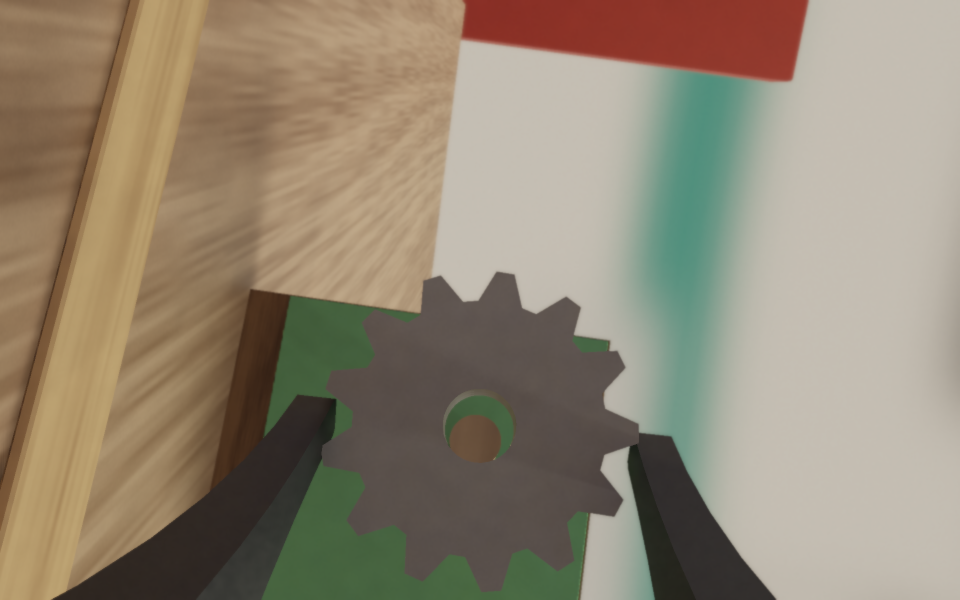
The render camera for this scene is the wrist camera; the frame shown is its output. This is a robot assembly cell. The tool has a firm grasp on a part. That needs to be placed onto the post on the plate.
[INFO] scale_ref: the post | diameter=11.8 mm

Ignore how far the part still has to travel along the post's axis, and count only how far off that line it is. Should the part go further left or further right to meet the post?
left
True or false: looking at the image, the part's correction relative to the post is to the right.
False
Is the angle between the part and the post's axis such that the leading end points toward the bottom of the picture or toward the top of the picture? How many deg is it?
0.0°
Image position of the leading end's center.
(479, 429)
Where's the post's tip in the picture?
(475, 440)
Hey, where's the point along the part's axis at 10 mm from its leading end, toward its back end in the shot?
(479, 425)
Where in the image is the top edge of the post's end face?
(475, 414)
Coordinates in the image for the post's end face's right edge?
(501, 440)
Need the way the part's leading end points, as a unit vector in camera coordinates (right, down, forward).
[0.00, 0.20, 0.98]
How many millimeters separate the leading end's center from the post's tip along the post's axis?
Can't tell exactly from nearly end-on: about 38 to 60 mm. A look from the side would help.
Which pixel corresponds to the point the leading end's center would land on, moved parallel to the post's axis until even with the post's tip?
(478, 441)
